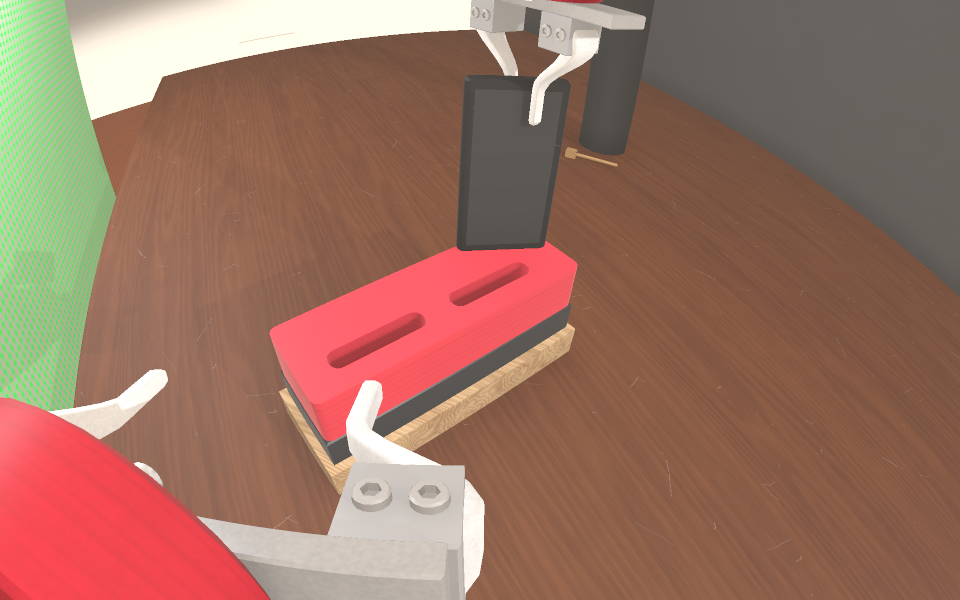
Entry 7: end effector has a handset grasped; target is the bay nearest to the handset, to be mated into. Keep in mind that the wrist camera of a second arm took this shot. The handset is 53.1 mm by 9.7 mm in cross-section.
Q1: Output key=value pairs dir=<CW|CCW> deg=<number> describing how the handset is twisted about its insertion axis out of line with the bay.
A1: dir=CW deg=31
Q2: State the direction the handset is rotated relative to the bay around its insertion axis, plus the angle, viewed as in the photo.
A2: clockwise, 31°
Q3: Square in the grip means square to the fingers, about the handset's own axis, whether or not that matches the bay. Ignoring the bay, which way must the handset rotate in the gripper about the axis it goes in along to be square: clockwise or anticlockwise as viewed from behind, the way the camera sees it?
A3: anticlockwise
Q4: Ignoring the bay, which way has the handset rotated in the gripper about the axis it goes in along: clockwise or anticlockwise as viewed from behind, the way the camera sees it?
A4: clockwise
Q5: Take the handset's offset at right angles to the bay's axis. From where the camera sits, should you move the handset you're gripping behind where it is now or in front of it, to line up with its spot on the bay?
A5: In front
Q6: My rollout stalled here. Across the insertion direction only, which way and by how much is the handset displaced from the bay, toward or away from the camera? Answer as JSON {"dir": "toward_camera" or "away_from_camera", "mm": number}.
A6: {"dir": "away_from_camera", "mm": 22.9}
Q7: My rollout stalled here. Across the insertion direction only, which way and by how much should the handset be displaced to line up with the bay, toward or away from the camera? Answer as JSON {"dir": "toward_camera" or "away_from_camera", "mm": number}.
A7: {"dir": "toward_camera", "mm": 22.9}
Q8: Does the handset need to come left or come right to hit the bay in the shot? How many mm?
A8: Left, 3.5 mm
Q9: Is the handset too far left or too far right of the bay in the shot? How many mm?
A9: Right, 3.5 mm
